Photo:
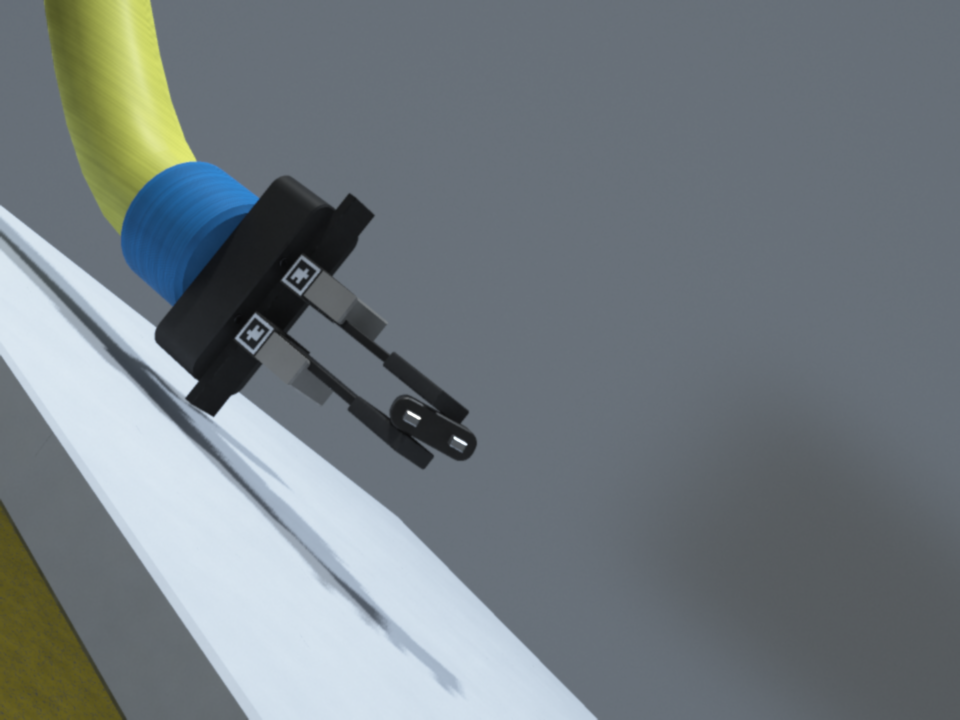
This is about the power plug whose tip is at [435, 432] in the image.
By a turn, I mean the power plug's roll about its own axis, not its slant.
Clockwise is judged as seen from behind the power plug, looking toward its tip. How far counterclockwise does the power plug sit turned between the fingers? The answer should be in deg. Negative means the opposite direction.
-9
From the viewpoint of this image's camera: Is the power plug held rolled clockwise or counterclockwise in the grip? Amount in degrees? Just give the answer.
9 degrees counterclockwise
